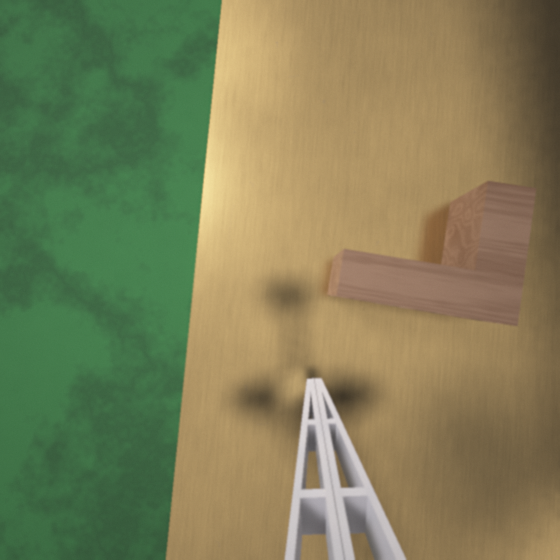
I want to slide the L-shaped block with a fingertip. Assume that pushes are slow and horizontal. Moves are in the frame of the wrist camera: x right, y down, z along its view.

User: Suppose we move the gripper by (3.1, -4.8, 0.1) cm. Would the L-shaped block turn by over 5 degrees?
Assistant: Yes

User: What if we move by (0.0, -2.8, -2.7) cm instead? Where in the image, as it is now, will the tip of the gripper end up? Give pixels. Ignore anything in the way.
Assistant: (322, 340)

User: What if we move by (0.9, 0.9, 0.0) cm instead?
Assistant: (333, 407)

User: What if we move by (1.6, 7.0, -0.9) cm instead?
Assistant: (354, 557)

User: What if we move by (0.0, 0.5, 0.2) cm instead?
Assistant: (313, 397)

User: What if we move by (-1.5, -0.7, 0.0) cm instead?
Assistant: (282, 374)

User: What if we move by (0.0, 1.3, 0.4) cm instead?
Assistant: (313, 413)
